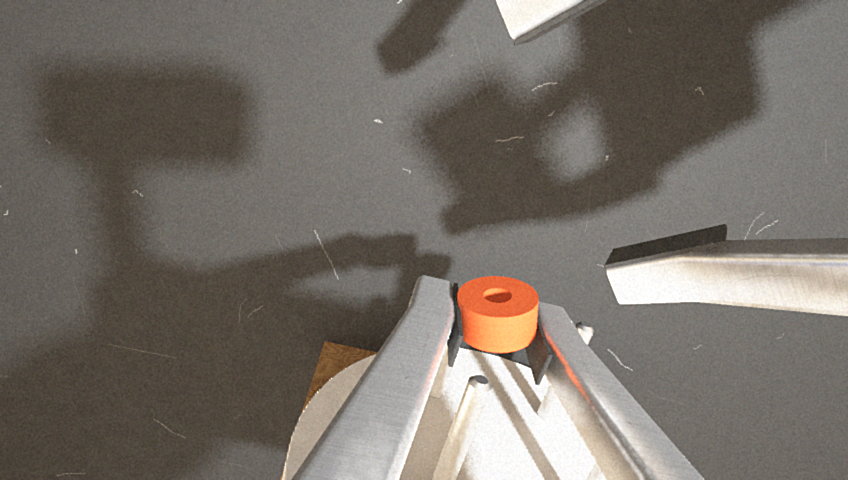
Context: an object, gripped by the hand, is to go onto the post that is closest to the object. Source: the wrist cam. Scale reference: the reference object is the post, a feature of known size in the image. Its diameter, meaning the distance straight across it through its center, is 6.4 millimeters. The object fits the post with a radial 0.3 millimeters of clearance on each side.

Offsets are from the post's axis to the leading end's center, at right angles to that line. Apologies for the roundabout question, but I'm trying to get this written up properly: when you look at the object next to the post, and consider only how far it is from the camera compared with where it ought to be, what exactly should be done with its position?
Move it closer to the camera

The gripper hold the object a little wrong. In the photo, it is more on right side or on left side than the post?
Left side

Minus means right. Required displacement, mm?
-1.0 mm

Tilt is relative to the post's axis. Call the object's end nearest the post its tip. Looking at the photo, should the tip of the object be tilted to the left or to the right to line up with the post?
To the left.

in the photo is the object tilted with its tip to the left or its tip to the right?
right

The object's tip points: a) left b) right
b

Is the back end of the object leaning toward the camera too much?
Yes
